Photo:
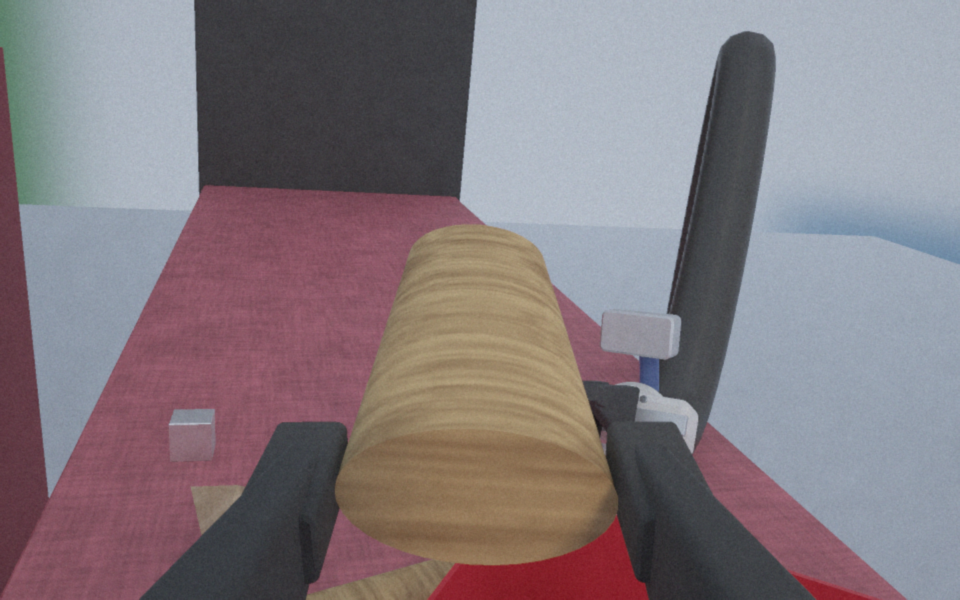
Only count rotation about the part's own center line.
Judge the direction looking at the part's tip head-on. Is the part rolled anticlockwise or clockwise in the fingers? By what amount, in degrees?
Anticlockwise, 5°

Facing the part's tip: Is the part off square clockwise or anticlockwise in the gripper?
Anticlockwise

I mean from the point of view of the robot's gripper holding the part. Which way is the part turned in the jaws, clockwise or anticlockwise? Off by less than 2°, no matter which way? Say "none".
Clockwise
